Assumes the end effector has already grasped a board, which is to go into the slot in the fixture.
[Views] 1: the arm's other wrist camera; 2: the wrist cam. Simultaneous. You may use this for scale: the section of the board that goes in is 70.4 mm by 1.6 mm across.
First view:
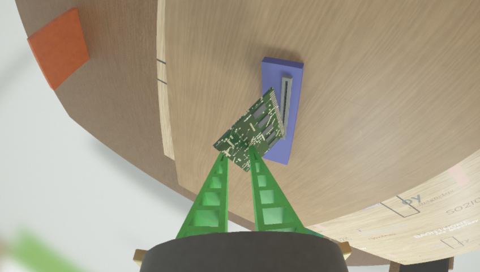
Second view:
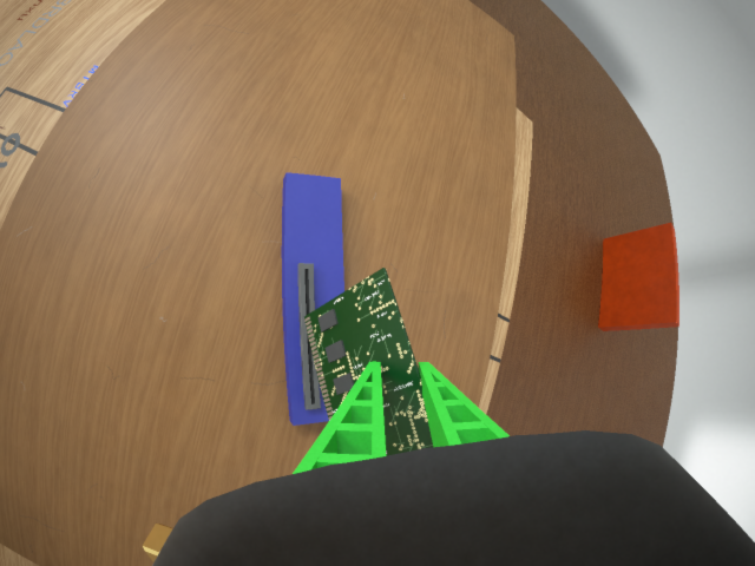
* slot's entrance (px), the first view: (283, 112)
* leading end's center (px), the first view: (280, 114)
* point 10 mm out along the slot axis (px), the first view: (281, 120)
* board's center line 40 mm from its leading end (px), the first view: (242, 153)
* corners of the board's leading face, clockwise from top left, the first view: (272, 87), (274, 89), (285, 132), (283, 131)
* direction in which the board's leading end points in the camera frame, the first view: [0.70, -0.71, 0.04]
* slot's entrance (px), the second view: (309, 336)
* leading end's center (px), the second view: (322, 390)
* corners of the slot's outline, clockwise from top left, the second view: (304, 270), (308, 270), (315, 402), (311, 402)
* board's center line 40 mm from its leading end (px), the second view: (393, 363)
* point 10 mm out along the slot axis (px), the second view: (314, 337)
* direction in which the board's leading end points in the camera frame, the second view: [-0.74, 0.43, 0.51]
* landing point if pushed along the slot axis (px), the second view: (307, 381)
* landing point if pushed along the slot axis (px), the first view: (288, 93)
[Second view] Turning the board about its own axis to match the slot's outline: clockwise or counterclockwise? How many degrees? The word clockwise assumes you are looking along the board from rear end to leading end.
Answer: 0°
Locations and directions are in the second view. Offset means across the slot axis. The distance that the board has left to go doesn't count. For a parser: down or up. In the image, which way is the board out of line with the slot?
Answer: down
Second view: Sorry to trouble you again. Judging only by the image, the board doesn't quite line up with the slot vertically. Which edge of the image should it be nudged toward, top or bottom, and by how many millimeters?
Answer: Top, 23 mm
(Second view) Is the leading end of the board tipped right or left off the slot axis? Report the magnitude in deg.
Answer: left, 26°
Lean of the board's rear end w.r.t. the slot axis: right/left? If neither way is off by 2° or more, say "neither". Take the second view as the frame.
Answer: right
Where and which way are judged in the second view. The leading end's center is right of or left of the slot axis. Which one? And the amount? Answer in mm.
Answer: left, 1 mm
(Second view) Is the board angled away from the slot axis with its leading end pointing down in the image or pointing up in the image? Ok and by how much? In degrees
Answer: down, 22°
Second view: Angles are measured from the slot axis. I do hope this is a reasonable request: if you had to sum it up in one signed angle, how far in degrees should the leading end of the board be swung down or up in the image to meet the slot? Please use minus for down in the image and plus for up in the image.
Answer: +22°
